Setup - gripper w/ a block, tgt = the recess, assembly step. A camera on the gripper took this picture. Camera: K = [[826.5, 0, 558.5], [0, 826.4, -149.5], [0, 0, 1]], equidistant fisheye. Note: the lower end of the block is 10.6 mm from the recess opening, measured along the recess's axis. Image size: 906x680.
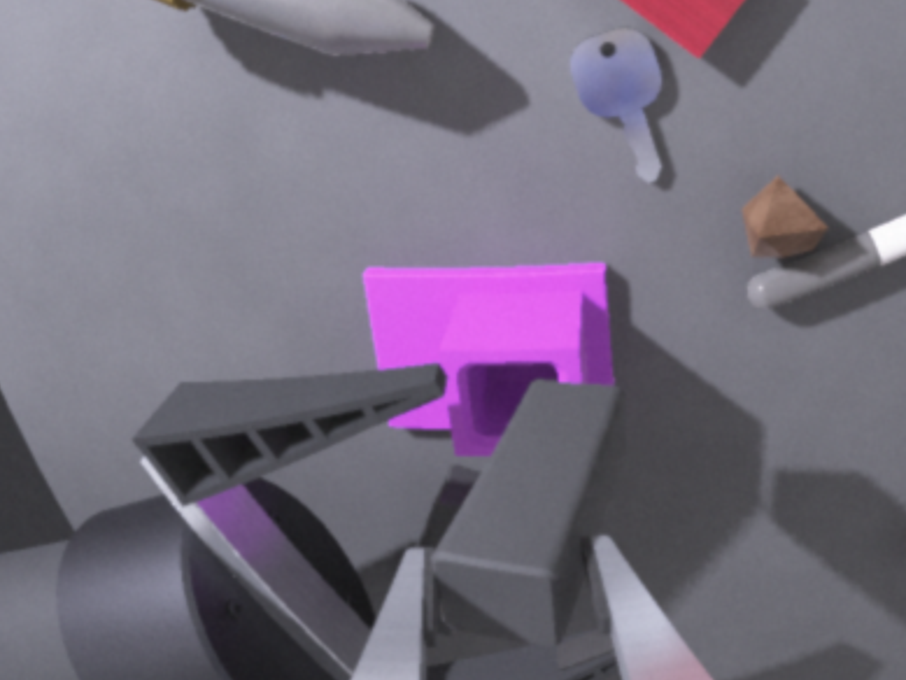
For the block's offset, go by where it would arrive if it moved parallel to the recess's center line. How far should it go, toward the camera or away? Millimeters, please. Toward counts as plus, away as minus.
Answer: -5.6 mm
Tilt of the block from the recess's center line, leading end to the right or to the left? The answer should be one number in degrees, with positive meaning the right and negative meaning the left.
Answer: 11
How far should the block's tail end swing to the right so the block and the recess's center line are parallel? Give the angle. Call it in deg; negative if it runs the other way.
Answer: 11
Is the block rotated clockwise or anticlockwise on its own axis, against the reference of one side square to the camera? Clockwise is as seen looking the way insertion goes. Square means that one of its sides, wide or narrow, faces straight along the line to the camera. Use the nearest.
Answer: Anticlockwise
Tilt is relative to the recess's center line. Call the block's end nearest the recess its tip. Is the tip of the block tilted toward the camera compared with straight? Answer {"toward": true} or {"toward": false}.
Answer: {"toward": true}
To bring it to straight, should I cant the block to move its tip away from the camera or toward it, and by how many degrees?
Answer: Tip away from the camera, 2°
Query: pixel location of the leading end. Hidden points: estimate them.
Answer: (579, 418)
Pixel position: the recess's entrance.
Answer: (514, 405)
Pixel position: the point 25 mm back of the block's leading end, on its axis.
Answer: (550, 485)
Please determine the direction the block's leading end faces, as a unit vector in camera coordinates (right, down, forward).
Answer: [0.24, 0.07, 0.97]
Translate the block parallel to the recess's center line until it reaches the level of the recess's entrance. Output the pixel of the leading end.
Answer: (580, 393)
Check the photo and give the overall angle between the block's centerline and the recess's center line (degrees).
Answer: 11
